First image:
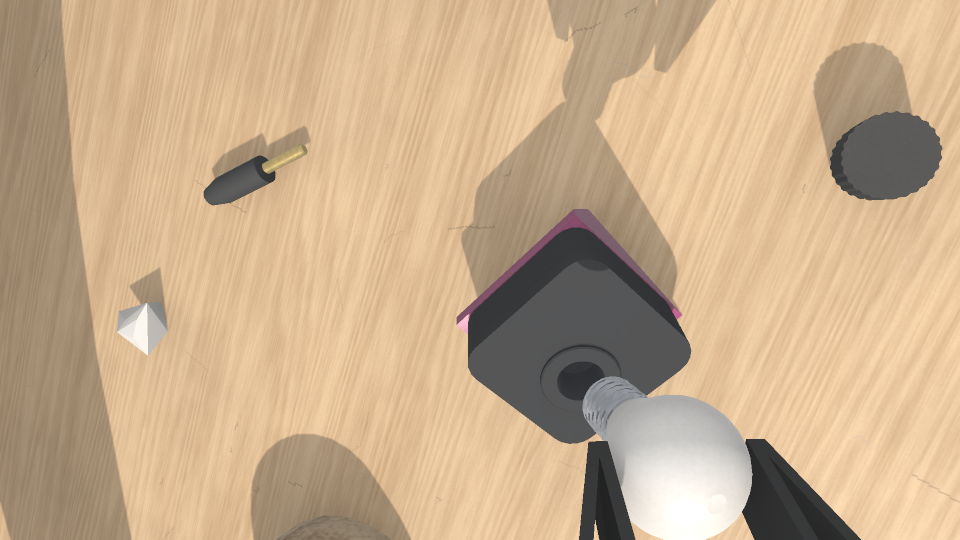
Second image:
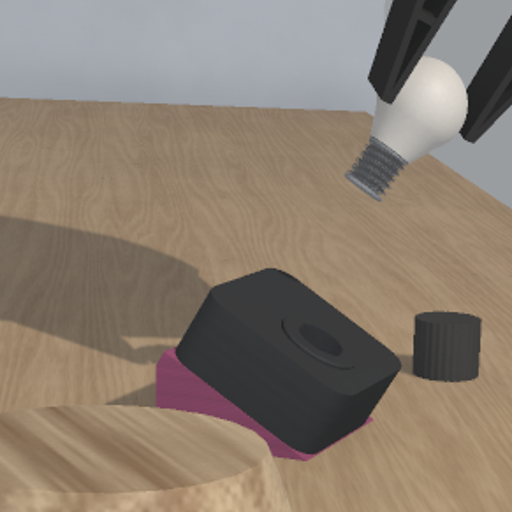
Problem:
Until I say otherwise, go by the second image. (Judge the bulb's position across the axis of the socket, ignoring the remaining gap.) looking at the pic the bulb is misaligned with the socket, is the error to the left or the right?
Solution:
to the left
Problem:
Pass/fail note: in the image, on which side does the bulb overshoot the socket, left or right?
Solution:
Left
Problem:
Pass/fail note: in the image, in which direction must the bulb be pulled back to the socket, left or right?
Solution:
Right
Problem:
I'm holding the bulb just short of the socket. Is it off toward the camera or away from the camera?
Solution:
It's off away from the camera.
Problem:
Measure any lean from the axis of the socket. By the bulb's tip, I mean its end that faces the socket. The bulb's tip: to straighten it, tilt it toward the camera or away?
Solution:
Away, by 20°.
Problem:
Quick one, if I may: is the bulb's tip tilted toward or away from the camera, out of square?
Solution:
Toward
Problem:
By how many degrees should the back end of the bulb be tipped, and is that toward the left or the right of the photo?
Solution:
3°, toward the left.
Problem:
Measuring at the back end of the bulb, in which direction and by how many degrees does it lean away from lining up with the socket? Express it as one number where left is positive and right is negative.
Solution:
-3°
